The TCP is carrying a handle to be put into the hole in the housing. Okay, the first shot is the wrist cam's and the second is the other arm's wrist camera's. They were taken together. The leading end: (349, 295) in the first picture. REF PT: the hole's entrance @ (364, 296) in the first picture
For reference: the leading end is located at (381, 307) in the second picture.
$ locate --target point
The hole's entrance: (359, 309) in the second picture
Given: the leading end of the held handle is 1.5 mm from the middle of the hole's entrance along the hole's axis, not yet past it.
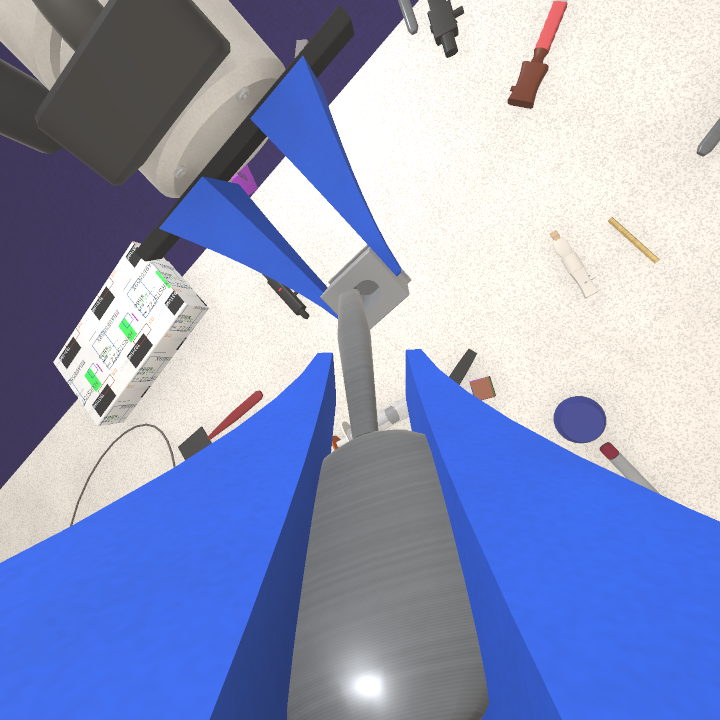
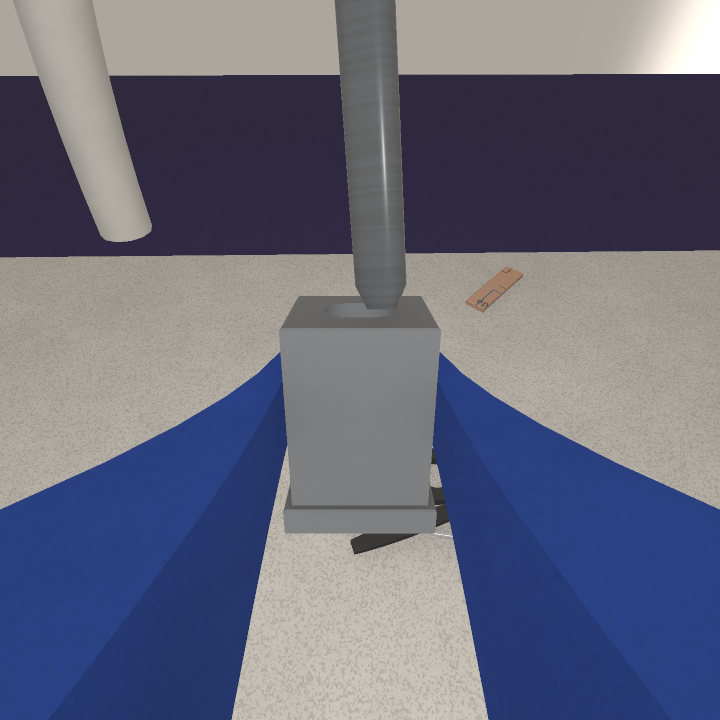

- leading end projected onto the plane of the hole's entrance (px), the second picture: (381, 316)
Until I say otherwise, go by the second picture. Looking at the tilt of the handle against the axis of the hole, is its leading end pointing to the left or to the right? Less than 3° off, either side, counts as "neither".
right
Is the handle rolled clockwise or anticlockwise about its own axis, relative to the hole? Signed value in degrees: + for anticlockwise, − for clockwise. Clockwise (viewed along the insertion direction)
-23
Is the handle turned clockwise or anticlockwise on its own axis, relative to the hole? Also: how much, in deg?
23° clockwise
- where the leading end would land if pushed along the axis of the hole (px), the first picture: (349, 294)
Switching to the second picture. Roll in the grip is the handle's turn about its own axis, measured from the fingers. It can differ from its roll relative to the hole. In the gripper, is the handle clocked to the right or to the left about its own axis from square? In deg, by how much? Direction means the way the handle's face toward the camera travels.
18° right
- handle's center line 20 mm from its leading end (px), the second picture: (375, 186)
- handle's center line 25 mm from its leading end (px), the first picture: (351, 311)
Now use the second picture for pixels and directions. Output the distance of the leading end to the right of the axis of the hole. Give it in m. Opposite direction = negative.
+0.0040
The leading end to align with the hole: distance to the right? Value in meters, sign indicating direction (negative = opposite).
-0.0040
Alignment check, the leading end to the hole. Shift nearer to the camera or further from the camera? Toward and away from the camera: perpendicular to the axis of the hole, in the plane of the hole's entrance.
further
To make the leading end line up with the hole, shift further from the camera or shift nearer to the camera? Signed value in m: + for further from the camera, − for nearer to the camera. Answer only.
+0.0041
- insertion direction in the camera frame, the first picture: [0.07, -0.33, 0.94]
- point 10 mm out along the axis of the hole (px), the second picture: (359, 255)
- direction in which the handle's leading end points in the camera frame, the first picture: [-0.05, -0.36, 0.93]
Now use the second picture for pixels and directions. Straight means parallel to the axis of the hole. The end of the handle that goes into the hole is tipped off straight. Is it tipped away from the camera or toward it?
toward
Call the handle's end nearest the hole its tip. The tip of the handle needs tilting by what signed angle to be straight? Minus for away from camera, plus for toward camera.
-6°
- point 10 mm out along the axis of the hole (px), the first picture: (362, 301)
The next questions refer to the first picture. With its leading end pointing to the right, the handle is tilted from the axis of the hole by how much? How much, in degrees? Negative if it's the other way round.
-7
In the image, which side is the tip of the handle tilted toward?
Left
